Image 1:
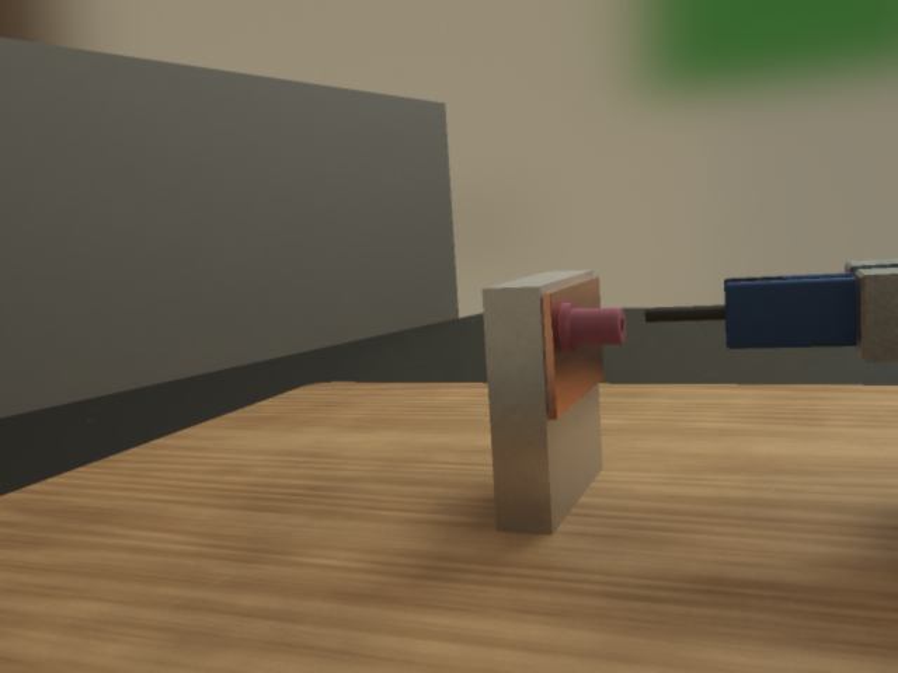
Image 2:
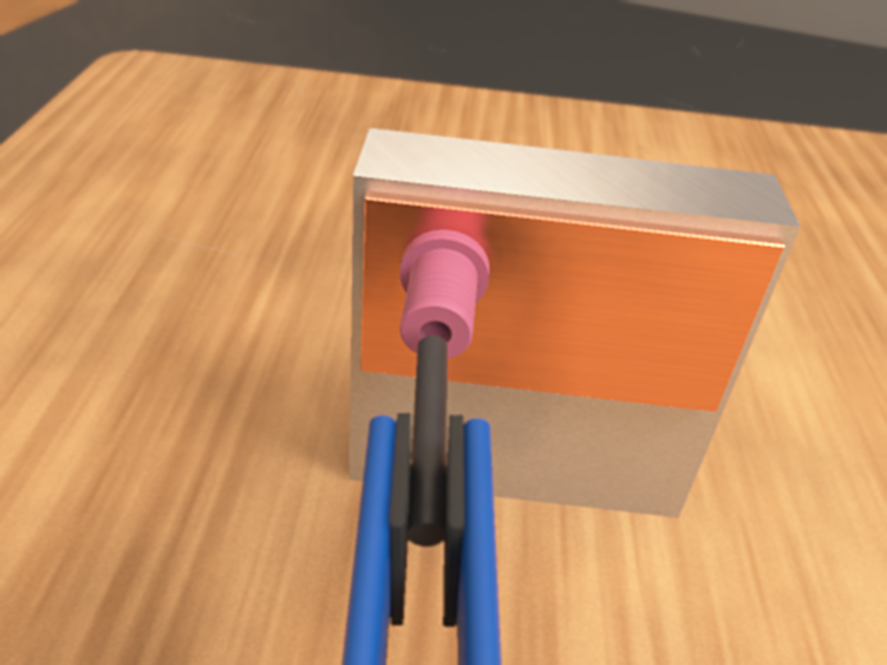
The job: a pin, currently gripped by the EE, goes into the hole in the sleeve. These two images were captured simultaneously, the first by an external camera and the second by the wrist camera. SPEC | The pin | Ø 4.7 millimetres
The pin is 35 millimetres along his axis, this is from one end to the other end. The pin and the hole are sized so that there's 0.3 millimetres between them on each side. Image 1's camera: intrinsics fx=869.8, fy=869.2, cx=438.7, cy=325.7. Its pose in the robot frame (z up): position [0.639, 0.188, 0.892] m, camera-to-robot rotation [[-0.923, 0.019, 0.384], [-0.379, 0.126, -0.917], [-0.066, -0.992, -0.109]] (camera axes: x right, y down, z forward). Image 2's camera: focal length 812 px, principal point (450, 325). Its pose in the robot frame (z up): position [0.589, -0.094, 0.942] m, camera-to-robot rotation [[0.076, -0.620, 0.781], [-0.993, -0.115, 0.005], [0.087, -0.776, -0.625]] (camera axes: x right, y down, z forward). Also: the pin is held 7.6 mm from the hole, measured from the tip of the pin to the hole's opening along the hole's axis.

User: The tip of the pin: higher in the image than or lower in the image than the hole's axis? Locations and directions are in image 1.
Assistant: Higher

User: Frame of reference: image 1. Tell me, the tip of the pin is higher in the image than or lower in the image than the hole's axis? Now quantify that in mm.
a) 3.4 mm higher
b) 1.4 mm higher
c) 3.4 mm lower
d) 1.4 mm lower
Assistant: a

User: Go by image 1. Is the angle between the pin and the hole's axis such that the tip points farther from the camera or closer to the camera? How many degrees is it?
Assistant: Closer, 4°

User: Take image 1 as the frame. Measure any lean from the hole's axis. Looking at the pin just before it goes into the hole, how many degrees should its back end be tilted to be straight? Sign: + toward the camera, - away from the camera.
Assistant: +4°
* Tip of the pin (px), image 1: (645, 315)
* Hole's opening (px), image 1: (622, 326)
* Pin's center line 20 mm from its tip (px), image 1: (711, 312)
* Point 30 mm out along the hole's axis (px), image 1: (719, 324)
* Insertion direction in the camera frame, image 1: [-0.92, 0.02, 0.38]
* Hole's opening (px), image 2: (435, 333)
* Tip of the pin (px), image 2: (432, 347)
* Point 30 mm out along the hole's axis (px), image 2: (416, 472)
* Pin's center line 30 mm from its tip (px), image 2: (427, 501)
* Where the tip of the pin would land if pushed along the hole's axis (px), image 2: (436, 317)
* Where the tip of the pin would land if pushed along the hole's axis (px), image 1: (621, 315)

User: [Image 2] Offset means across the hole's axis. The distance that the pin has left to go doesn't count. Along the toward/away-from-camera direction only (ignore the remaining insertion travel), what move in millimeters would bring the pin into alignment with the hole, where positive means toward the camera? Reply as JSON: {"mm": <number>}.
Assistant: {"mm": -3.4}

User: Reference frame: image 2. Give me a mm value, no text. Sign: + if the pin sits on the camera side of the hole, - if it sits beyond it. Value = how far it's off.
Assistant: 3.4
